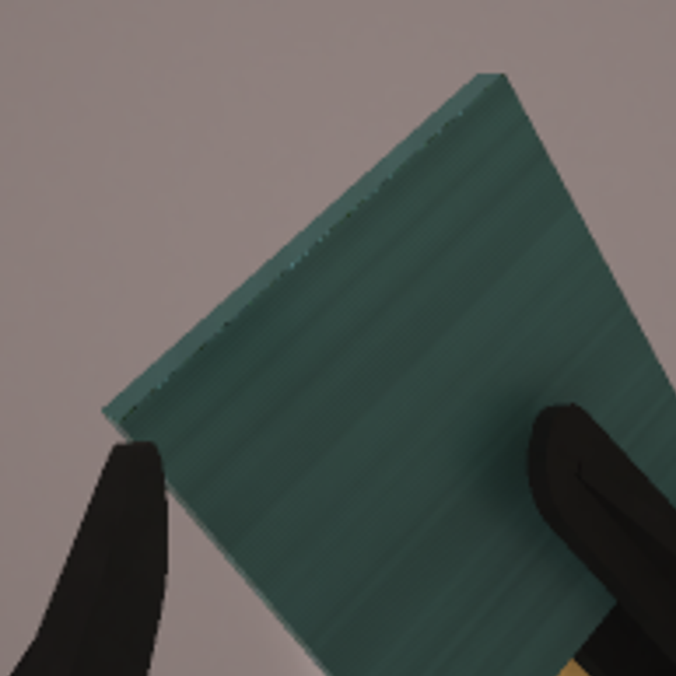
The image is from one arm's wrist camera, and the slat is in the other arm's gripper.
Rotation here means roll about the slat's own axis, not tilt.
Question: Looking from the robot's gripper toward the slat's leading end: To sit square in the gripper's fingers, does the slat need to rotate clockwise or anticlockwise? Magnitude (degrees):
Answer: 25 degrees clockwise
